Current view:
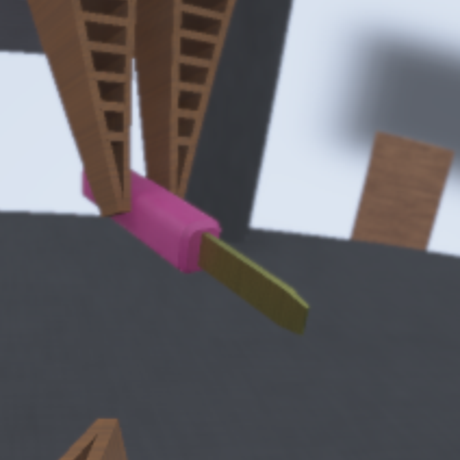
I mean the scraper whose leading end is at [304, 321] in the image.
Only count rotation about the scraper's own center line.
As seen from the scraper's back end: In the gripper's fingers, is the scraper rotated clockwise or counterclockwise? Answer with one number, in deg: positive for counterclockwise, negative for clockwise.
-8
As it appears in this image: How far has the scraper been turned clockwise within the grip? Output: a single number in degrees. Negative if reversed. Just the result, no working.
-8
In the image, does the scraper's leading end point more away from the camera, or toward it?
toward
